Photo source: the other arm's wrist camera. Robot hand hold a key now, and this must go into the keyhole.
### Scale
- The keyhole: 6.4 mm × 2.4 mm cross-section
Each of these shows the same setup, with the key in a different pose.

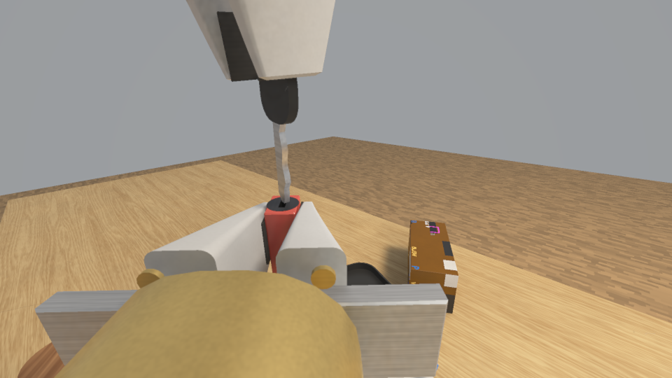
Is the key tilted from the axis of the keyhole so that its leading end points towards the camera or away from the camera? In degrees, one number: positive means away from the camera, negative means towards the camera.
3

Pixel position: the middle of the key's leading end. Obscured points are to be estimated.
(285, 201)

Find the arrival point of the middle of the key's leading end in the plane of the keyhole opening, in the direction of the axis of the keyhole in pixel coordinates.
(286, 203)

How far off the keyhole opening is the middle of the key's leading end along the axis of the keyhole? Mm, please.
0.9 mm

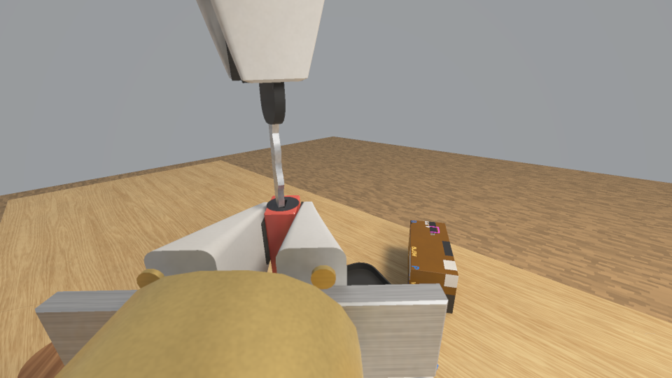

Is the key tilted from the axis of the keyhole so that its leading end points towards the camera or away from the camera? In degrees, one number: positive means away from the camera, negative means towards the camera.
-5

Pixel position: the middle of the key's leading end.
(280, 206)

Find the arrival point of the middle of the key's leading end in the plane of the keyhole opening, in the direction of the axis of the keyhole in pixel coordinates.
(281, 206)

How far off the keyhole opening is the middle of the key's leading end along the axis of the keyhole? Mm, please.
0.3 mm

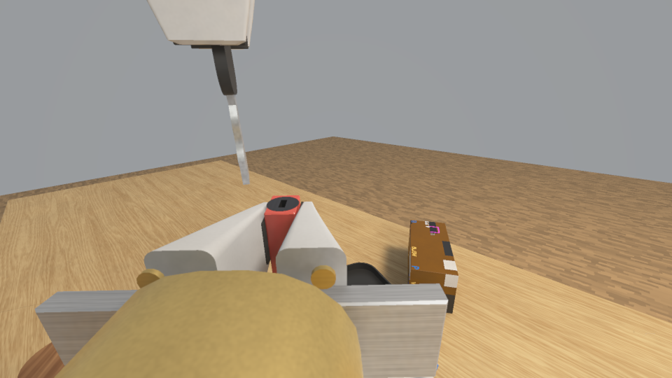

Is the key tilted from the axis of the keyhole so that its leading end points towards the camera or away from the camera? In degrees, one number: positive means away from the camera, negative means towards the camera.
-3

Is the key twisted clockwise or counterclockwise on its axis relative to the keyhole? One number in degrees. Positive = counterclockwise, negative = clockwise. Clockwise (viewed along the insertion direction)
13

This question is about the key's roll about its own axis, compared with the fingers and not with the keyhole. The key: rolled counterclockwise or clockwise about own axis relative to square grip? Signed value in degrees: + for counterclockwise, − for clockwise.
0

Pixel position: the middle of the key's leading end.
(246, 183)

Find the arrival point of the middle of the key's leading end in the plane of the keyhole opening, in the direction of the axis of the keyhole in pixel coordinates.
(250, 207)

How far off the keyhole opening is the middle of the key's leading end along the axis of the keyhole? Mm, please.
9.7 mm

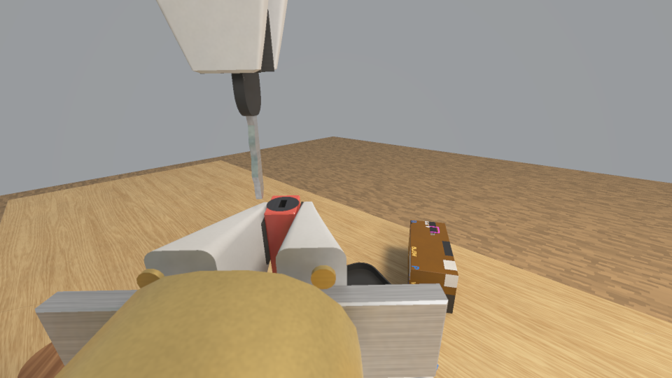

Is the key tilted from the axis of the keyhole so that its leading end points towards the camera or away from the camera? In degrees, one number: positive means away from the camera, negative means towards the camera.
-5

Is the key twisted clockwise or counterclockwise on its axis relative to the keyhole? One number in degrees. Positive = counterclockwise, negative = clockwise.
0

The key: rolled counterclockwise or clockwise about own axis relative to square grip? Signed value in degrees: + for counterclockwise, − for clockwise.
0

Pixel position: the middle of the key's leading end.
(259, 198)

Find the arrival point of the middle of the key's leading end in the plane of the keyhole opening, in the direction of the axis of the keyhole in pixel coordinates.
(260, 204)

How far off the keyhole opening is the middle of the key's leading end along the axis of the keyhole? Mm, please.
2.8 mm

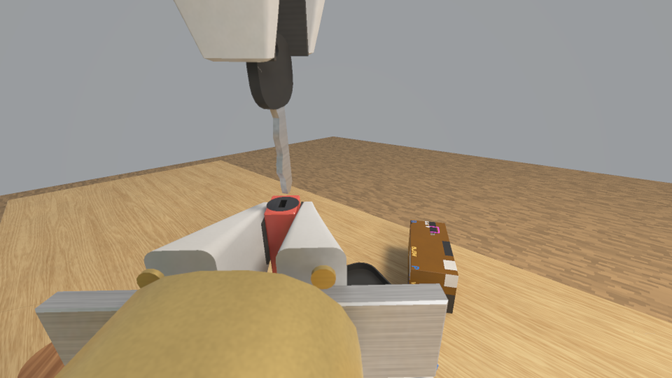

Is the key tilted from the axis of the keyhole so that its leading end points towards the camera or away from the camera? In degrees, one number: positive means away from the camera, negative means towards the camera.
5

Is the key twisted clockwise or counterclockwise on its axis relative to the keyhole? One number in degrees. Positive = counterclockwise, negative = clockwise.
-18

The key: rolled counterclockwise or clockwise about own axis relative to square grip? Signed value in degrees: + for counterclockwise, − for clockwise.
0

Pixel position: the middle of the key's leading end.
(286, 192)

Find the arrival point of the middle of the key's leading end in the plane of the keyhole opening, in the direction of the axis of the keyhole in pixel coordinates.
(287, 208)

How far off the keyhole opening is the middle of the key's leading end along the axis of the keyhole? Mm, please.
6.4 mm

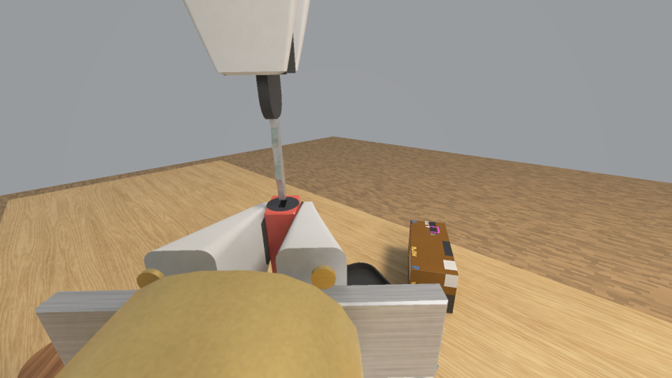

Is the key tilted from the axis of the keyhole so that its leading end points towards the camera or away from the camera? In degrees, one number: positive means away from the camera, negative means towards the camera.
0

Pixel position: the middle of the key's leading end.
(282, 198)

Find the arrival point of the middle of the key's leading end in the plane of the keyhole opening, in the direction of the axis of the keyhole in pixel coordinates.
(282, 203)

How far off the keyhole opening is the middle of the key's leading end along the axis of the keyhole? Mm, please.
2.1 mm

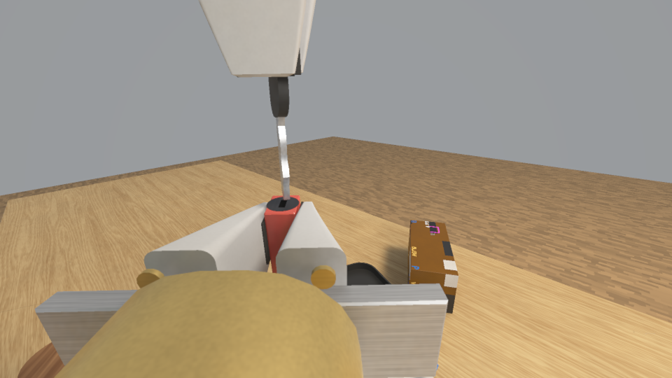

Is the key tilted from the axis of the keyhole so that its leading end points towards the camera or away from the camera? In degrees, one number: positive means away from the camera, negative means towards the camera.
-8

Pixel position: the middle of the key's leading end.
(286, 198)

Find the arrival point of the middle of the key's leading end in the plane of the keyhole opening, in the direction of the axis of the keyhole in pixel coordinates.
(287, 203)

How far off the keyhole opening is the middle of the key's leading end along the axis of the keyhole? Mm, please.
1.9 mm

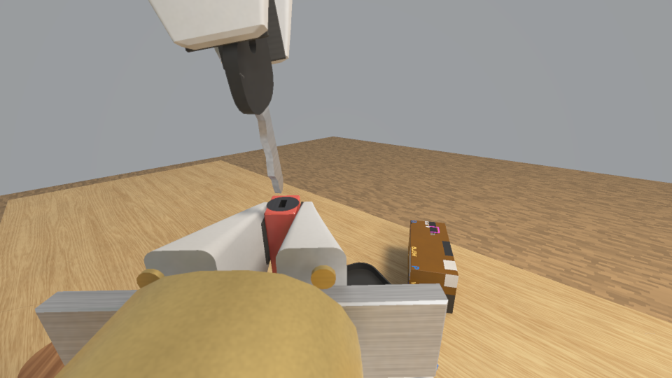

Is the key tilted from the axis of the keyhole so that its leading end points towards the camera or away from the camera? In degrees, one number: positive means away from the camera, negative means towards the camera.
16

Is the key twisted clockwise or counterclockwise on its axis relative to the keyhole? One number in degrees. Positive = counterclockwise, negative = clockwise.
-9

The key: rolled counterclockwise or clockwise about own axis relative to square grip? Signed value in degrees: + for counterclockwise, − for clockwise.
-8

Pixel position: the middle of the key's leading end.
(278, 191)

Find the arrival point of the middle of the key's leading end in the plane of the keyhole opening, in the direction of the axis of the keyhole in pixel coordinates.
(281, 213)

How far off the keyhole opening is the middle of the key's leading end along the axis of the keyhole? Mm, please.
8.5 mm
